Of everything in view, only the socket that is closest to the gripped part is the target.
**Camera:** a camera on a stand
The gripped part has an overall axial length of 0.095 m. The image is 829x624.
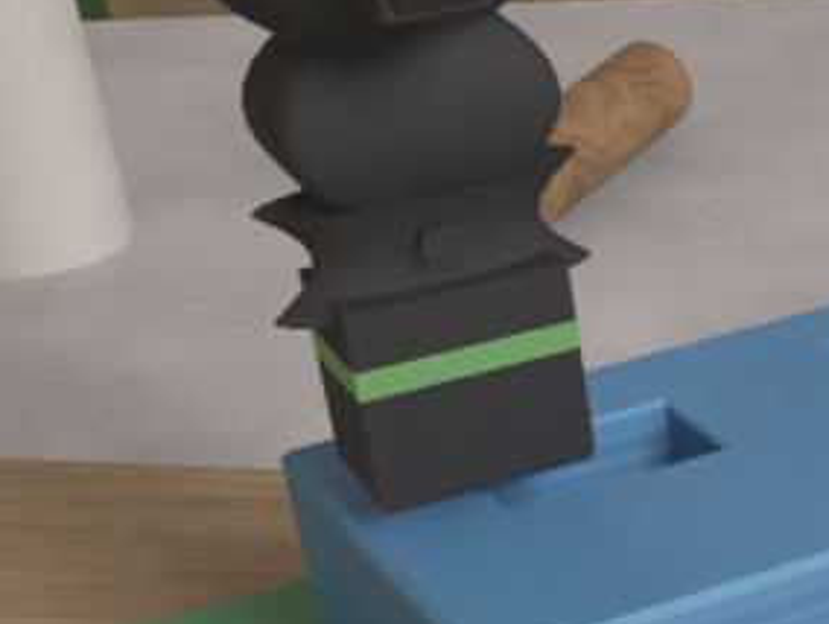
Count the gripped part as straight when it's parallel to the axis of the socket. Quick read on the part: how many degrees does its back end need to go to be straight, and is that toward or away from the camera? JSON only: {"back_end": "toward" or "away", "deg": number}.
{"back_end": "away", "deg": 2}

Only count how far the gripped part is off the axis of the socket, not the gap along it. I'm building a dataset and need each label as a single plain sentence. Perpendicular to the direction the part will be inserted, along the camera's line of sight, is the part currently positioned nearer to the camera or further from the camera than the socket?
It is positioned nearer to the camera.

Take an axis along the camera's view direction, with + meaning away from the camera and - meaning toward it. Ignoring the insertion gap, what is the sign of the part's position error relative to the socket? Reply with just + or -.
-

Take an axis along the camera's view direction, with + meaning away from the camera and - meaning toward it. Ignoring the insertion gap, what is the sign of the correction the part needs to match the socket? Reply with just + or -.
+

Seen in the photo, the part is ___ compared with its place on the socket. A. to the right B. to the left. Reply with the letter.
B

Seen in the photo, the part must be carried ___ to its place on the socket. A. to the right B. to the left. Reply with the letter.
A

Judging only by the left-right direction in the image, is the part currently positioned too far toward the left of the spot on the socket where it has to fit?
Yes
